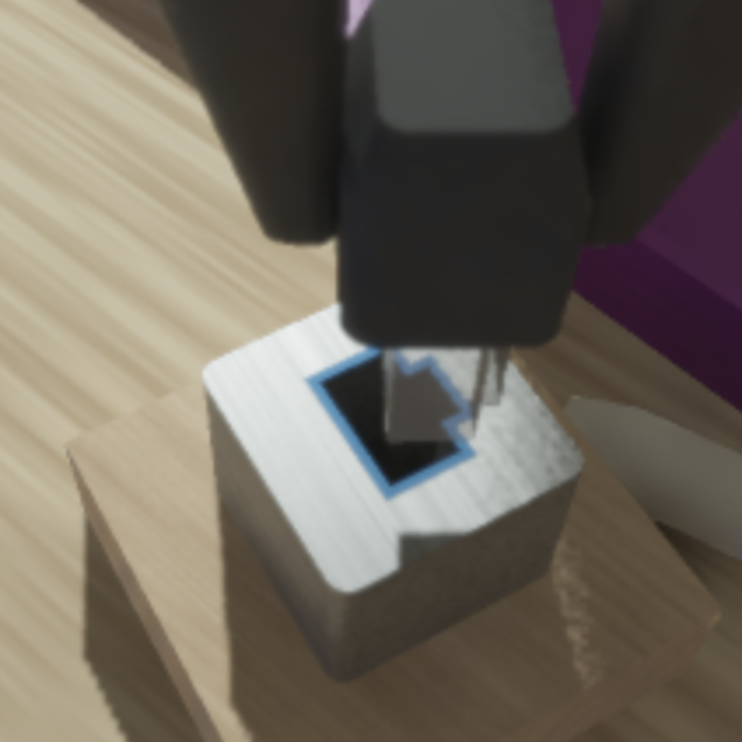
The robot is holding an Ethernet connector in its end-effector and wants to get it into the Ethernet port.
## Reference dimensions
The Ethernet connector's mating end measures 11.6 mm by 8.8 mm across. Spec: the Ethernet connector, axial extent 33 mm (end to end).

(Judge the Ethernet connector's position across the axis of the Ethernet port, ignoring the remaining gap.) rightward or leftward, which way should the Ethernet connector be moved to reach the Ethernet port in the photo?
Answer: leftward
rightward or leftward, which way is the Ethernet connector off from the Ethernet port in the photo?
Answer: rightward
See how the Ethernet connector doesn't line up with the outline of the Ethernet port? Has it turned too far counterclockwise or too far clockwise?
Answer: clockwise
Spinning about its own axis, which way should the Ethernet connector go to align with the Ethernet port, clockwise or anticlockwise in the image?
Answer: It should go anticlockwise.
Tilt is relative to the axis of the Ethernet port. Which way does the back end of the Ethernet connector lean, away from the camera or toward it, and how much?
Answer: Away from the camera, 3 degrees.
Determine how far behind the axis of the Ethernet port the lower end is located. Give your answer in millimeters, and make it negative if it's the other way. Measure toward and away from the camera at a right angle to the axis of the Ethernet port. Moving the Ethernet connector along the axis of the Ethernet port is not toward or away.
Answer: -3.5
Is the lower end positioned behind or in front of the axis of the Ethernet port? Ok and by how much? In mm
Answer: in front, 3.5 mm
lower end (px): (424, 381)
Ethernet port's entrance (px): (388, 416)
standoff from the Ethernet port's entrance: 11.4 mm
